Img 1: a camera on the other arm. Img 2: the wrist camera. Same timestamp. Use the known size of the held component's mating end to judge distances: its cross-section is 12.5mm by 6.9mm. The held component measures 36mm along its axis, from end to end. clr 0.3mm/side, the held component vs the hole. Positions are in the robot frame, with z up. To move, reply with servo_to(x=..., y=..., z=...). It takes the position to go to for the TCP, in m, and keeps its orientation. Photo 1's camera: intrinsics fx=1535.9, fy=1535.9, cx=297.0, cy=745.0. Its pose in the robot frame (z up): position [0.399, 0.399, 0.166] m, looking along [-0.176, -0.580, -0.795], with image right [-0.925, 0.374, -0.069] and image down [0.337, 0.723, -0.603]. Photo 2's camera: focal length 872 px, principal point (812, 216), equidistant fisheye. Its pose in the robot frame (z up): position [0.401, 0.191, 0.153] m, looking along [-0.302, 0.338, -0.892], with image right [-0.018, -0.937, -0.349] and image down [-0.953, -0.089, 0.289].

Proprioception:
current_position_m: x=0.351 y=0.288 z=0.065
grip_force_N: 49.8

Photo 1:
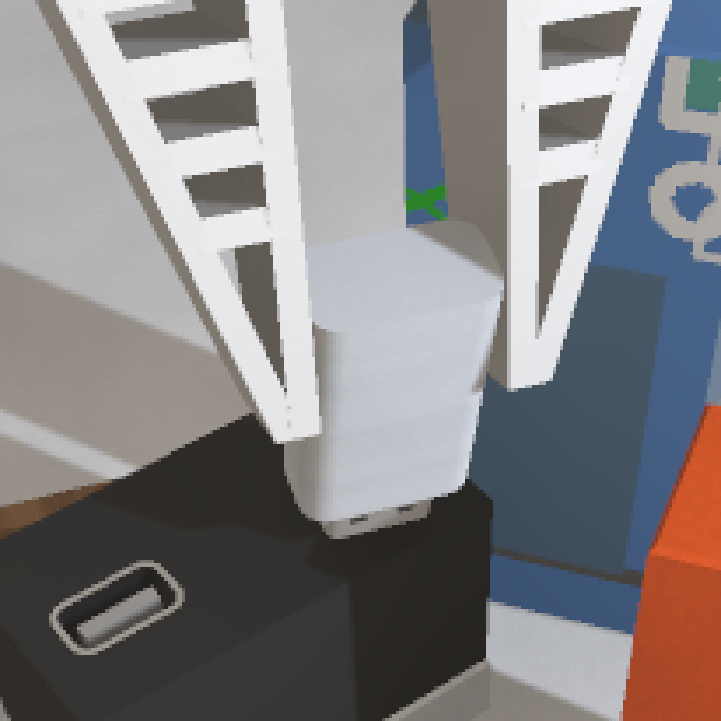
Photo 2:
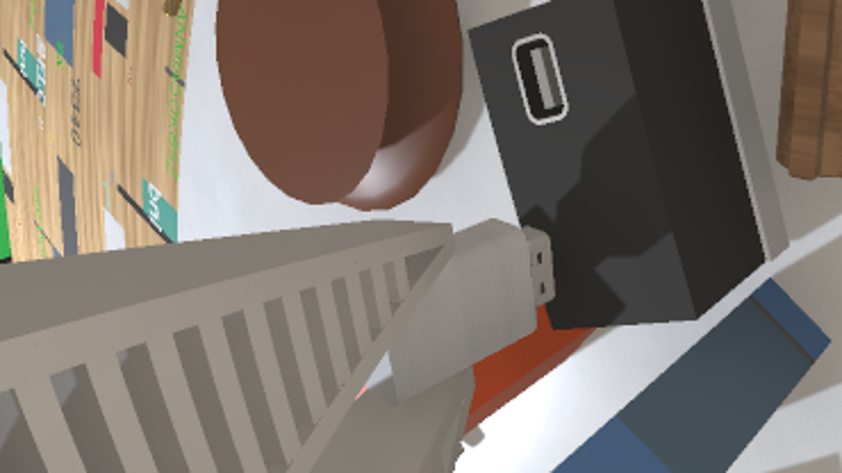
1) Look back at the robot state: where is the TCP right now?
x=0.351 y=0.288 z=0.065
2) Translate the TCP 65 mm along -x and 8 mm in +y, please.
servo_to(x=0.286, y=0.296, z=0.065)
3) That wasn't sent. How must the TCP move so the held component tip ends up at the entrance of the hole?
servo_to(x=0.382, y=0.287, z=0.062)
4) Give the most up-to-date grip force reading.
49.8 N
